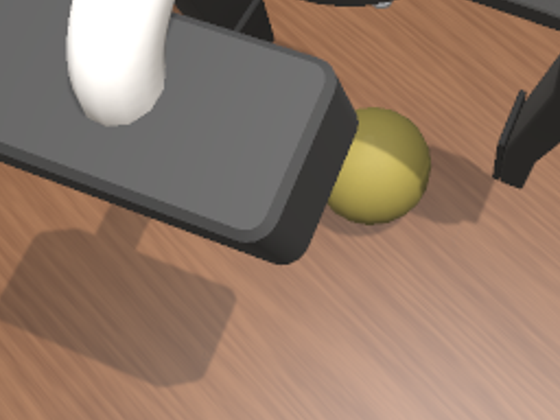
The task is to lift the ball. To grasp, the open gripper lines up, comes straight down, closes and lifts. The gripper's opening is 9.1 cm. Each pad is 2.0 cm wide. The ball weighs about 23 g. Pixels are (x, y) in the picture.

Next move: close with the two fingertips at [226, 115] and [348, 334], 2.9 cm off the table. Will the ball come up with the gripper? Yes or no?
No
